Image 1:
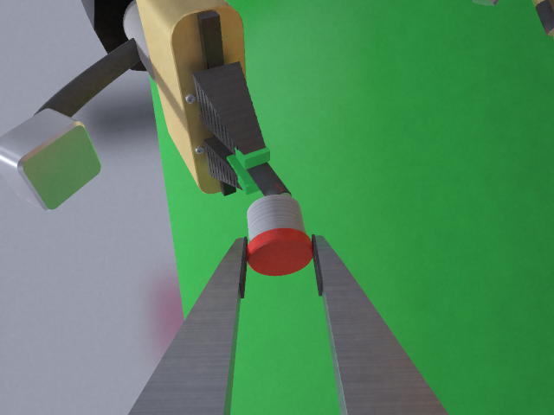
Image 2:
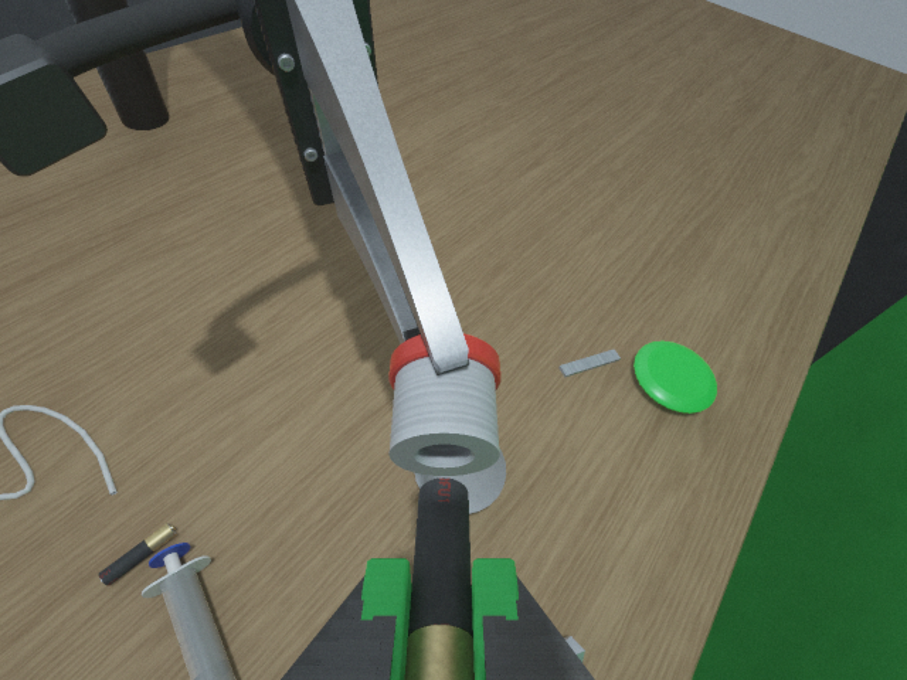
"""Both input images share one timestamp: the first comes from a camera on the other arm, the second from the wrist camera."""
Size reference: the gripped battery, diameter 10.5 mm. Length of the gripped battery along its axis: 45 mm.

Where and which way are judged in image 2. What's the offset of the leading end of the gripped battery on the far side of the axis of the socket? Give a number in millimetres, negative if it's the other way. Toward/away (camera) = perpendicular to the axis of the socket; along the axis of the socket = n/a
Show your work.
Image 2: tip at (443, 493), socket at (444, 456)
Image 1: tip at (281, 200), socket at (274, 212)
Let g be the gap along the axis, d the offset away from image 2's camera, and s the offset to the right in image 2
s ≈ -0.1 mm
In image 2 it looks 7.5 mm out along the axis: 0.93 g + 0.38 d = 7.5
In image 1 it looks 4.1 mm across the axis (right is positive): 1.0 d - 0.08 s = 4.1
Solving: g = 6.4 mm, d = 4.1 mm
Final answer: 4.1
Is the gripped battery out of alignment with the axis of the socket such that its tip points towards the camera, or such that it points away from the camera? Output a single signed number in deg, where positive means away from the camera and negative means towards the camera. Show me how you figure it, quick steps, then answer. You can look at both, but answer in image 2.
If it were straight, the gripped battery would be seen about 72° from end-on
It's seen about 51° from end-on
Its tail end leans 72 - 51 = 21° towards the camera, so its tip points away from the camera
Final answer: 21
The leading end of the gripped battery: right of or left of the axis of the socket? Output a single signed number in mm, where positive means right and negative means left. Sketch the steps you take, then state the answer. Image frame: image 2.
Tip at (443, 493), socket at (444, 456)
Gap along the axis ≈ 6.4 mm
Pushed straight in, it lands at (443, 463)
Its miss has a component of 0.5 px left
Scale that way ≈ 4.62 px/mm
Offset = 0.5 / 4.62 = 0.1 mm
Final answer: -0.1
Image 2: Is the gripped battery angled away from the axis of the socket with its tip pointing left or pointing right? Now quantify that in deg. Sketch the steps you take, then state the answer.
Tip at (443, 493)
30 mm back along its center line: (440, 648)
If it were straight, that would be at (442, 666)
The difference has a component of 2.0 px left
At about 6.05 px/mm, that's 2.0 / 6.05 = 0.3 mm
Its tail end leans asin(0.3 / 30) = 1° that way, so its tip points right
Final answer: 1° right
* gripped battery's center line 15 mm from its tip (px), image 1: (266, 179)
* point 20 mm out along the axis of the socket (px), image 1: (269, 180)
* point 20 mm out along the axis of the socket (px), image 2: (443, 558)
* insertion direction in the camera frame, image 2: [0.00, -0.81, 0.59]
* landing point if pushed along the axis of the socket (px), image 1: (283, 211)
